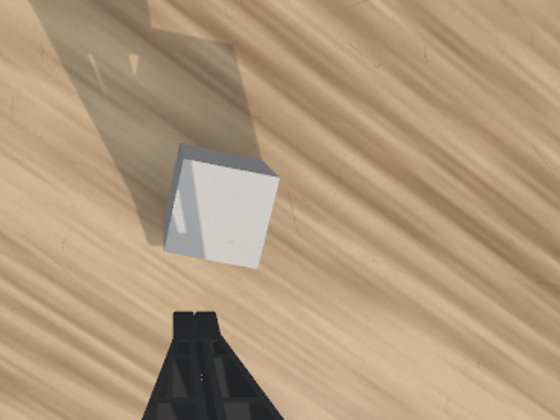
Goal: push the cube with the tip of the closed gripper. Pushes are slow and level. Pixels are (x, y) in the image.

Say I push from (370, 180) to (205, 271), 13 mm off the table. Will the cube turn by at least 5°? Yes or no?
Yes
